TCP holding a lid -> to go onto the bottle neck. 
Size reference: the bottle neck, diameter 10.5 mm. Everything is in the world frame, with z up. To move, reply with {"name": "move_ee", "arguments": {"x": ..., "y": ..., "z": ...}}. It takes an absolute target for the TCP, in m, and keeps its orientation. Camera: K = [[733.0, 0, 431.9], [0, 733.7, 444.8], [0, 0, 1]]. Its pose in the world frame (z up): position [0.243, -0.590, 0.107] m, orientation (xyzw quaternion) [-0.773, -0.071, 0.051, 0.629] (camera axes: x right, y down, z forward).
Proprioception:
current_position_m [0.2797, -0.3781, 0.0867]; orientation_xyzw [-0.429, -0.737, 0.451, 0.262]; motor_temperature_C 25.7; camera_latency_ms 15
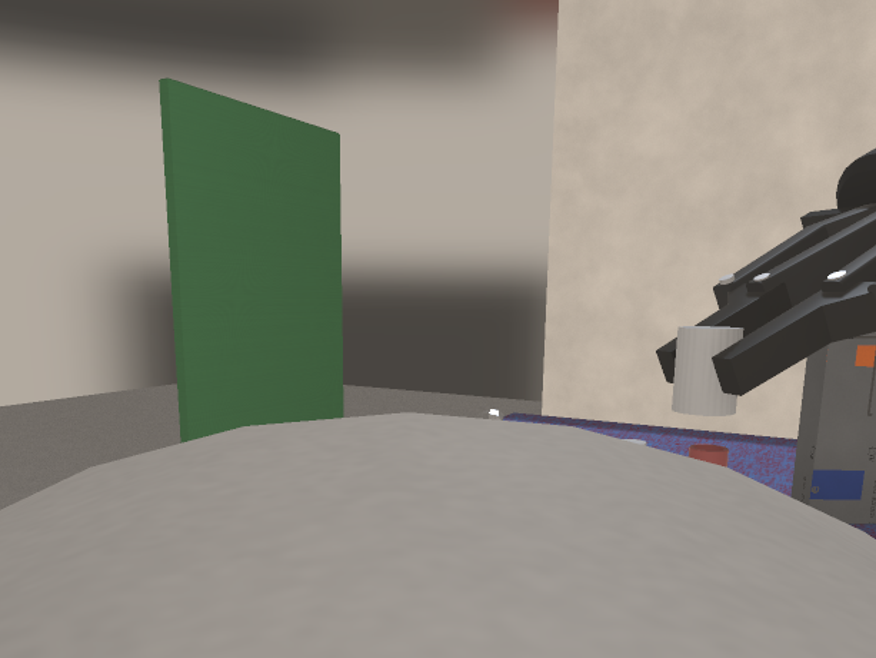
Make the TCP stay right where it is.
{"name": "move_ee", "arguments": {"x": 0.2797, "y": -0.3781, "z": 0.0867}}
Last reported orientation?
[-0.429, -0.737, 0.451, 0.262]
